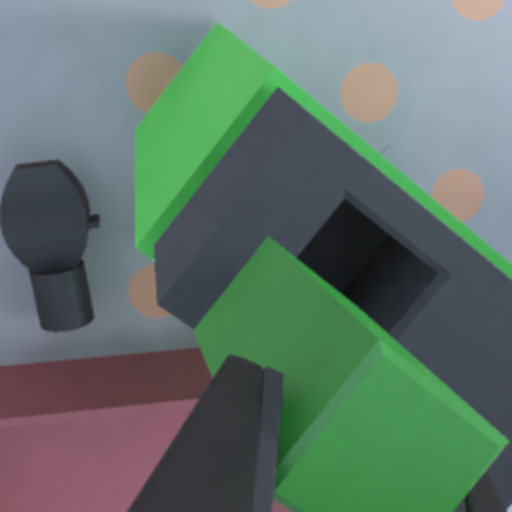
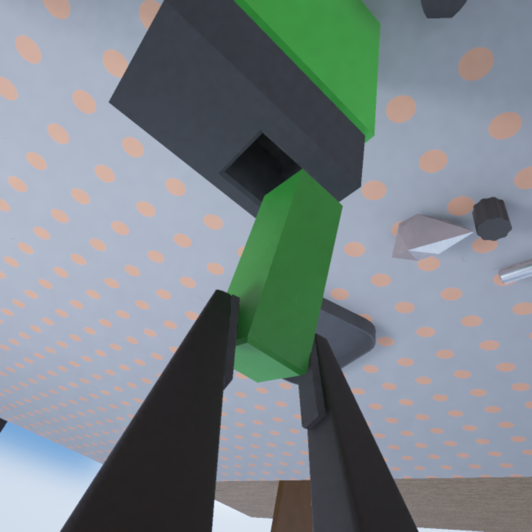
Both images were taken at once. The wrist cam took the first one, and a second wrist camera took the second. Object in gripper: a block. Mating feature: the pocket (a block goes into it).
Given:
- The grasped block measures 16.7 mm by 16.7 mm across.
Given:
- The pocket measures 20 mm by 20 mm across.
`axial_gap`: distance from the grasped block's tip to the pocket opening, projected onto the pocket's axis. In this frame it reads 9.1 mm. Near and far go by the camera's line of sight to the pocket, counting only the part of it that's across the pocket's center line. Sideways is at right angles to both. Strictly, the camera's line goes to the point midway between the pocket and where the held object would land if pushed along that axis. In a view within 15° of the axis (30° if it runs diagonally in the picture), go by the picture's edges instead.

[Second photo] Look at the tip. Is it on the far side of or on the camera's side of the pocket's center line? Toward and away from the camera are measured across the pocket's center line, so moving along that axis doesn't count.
Camera's side
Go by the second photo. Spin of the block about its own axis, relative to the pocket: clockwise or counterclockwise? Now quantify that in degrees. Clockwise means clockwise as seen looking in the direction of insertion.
1° clockwise
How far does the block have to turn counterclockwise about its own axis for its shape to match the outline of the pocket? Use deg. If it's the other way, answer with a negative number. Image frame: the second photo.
1
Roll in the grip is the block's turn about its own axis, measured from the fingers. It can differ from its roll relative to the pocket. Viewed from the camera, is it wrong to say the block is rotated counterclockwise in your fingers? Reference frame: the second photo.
Yes
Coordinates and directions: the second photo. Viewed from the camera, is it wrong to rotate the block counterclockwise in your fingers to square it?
No
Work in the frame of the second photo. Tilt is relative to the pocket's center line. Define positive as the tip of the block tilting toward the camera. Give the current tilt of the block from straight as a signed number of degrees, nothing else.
6
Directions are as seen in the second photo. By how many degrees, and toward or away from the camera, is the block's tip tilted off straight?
6 degrees, toward the camera.
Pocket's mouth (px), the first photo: [353, 289]
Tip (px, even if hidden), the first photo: [275, 316]
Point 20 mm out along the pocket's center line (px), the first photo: [385, 337]
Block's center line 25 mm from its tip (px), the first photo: [316, 370]
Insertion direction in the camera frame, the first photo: [-0.21, -0.34, 0.92]
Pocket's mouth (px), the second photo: [265, 175]
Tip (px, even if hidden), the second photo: [303, 198]
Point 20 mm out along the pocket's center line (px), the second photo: [251, 216]
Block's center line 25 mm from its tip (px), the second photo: [283, 263]
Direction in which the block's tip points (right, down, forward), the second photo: [0.26, -0.78, 0.57]
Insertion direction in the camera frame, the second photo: [0.21, -0.72, 0.66]
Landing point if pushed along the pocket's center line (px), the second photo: [307, 181]
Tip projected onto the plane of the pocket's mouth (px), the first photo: [267, 295]
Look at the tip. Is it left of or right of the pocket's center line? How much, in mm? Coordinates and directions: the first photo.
12.1 mm left
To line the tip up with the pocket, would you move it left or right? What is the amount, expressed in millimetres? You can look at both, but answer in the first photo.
12.1 mm right
